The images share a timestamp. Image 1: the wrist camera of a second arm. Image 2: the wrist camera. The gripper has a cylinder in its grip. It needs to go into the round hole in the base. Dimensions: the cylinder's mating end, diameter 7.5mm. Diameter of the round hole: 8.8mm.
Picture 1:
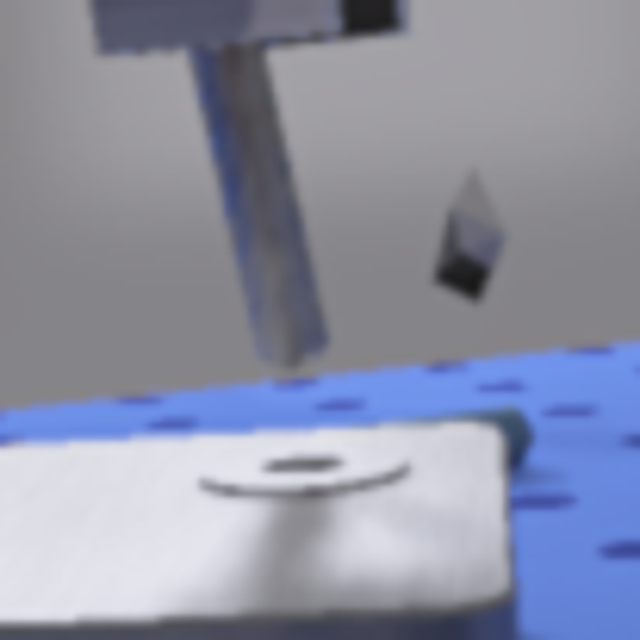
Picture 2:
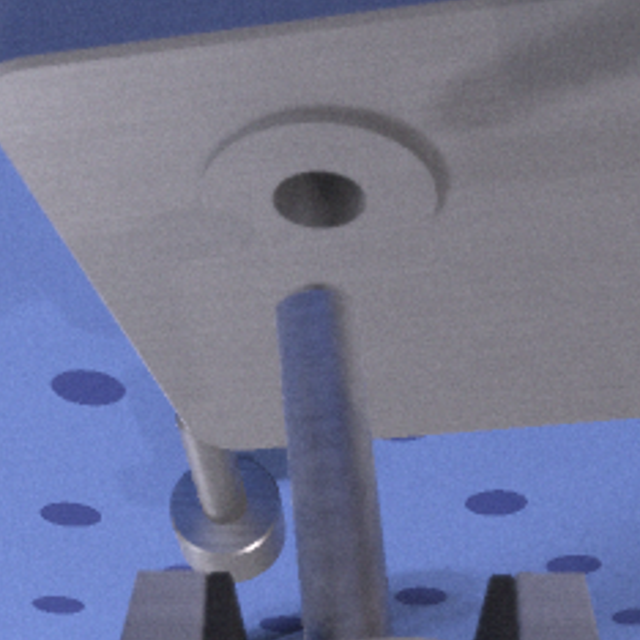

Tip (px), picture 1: (297, 363)
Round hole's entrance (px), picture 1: (303, 464)
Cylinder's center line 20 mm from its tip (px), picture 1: (252, 165)
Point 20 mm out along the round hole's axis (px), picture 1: (291, 268)
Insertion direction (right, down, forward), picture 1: [0.07, 0.94, 0.34]
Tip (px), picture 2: (314, 294)
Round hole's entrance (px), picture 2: (319, 200)
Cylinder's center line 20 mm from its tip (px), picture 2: (335, 506)
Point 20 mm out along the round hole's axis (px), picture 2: (314, 386)
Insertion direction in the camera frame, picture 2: [0.00, -0.89, 0.45]
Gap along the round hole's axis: 10.5 mm
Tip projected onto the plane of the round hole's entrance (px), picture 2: (317, 200)
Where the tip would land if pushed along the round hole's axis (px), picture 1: (303, 464)
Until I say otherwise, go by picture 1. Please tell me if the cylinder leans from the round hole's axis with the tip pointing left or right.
Right
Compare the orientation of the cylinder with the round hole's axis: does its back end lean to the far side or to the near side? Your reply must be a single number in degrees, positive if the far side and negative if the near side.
-3.9
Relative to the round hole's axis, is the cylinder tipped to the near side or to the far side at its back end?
Near side
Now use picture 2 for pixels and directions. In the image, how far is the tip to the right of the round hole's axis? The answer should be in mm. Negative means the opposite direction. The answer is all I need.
-0.2
